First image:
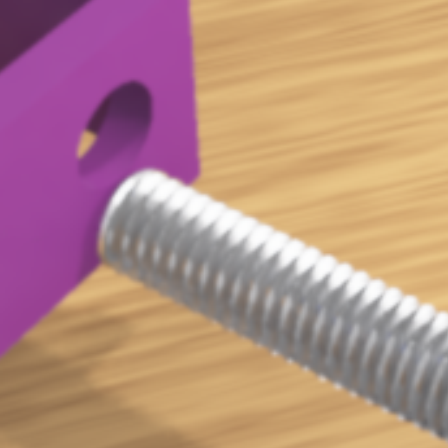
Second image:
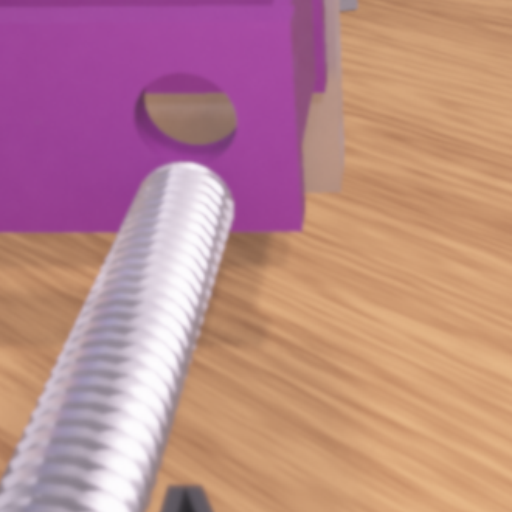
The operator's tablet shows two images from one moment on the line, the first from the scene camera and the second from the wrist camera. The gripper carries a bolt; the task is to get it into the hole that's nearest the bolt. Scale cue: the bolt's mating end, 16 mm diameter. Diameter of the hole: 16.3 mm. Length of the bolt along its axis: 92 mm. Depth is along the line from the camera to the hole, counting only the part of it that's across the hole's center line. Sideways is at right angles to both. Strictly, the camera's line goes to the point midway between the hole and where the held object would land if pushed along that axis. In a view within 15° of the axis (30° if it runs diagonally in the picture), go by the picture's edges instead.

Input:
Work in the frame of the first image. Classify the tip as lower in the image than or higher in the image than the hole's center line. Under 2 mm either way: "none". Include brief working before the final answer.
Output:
Tip at [129, 217], hole at [115, 135]
Gap along the axis ≈ 1.8 mm
Pushed straight in, it lands at [119, 212]
Its miss has a component of 67.5 px toward the bottom of the picture
Scale that way ≈ 7.13 px/mm
Offset = 67.5 / 7.13 = 9.5 mm
Final answer: Lower
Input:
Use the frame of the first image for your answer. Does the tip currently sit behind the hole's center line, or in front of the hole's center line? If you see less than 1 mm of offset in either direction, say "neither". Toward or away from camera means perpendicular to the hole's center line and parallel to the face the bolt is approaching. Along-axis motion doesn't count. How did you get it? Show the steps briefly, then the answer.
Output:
The first image: tip at [129, 217], hole at [115, 135]
The second image: tip at [186, 202], hole at [185, 120]
Let g be the gap along the axis, d the offset away from the first image's camera, and s the offset downward in the first image
s ≈ 9.5 mm
In the first image it looks 6.7 mm out along the axis: 0.86 g + 0.5 d - 0.01 s = 6.7
In the second image it looks 5.6 mm across the axis (right is positive): 0.91 d - 0.42 s = 5.6
Solving: g = 1.8 mm, d = 10.5 mm
Final answer: Behind
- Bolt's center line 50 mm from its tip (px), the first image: [422, 366]
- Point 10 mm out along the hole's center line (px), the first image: [173, 163]
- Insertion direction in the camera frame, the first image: [-0.84, -0.42, 0.34]
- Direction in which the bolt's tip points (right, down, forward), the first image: [-0.84, -0.42, 0.34]
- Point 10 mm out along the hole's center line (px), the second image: [172, 149]
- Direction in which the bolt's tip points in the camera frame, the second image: [0.01, -0.43, 0.90]
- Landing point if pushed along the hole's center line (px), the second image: [188, 197]
